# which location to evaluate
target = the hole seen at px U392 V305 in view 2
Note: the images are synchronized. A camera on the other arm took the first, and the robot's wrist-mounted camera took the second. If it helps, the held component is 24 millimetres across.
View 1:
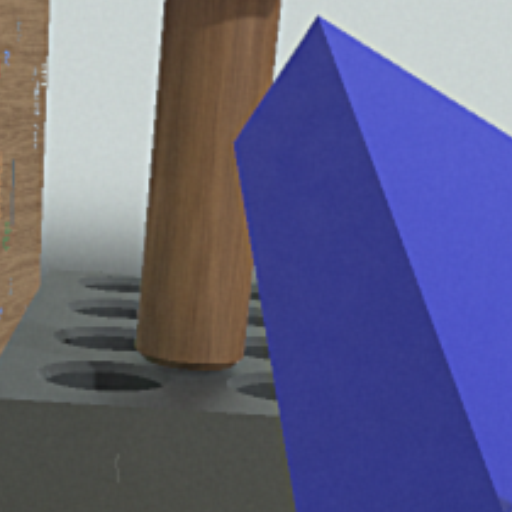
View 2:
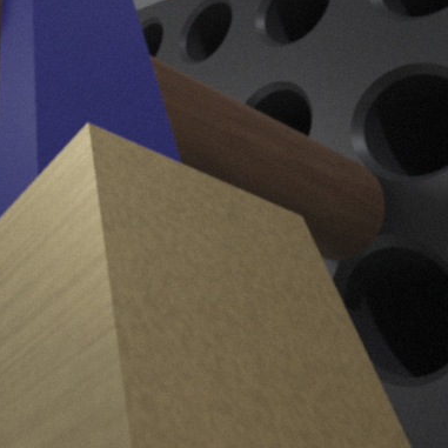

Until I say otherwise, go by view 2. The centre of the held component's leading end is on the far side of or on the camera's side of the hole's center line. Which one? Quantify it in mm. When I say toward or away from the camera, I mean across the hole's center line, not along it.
16.3 mm to the far side
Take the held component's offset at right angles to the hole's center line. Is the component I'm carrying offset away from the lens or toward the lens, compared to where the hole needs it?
It's offset away from the lens.
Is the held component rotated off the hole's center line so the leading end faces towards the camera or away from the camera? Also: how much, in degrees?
0.5° towards
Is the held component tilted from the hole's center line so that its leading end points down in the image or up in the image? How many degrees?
1.3° down
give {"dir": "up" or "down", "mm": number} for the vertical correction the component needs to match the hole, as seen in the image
{"dir": "down", "mm": 15.0}
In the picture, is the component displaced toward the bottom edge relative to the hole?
No
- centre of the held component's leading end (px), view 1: (188, 360)
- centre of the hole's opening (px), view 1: (104, 375)
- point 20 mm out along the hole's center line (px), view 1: (109, 281)
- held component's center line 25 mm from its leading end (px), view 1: (199, 246)
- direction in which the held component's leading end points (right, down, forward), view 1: [-0.08, 0.95, 0.31]
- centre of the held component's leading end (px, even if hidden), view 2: (341, 210)
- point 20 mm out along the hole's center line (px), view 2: (323, 279)
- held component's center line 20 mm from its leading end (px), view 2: (279, 181)
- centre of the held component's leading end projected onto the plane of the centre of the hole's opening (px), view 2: (345, 212)
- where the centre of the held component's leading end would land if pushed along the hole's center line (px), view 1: (188, 367)
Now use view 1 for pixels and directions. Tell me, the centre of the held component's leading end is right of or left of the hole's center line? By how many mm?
18.1 mm right
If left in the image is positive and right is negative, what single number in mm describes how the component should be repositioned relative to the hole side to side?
+18.1 mm
